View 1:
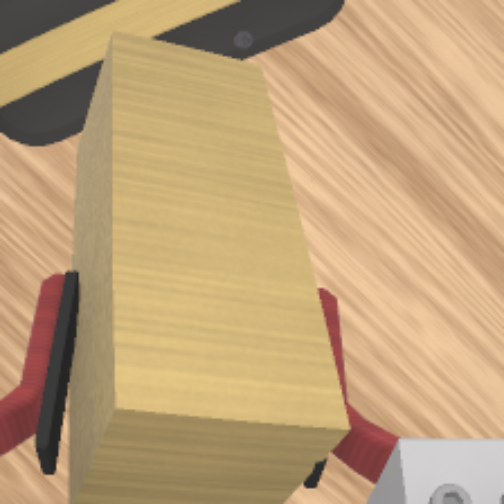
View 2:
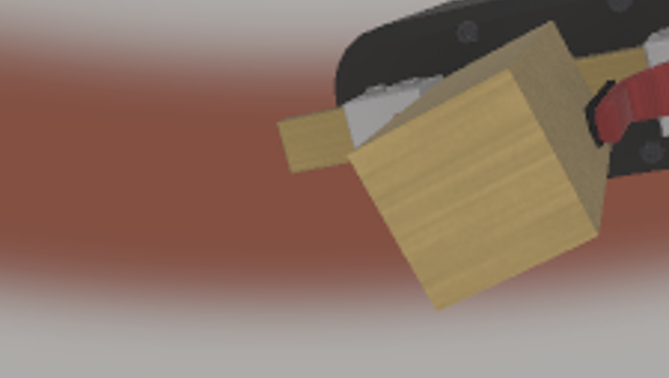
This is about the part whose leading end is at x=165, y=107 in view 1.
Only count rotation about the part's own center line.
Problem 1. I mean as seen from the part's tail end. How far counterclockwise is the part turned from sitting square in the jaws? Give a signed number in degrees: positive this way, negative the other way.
-16
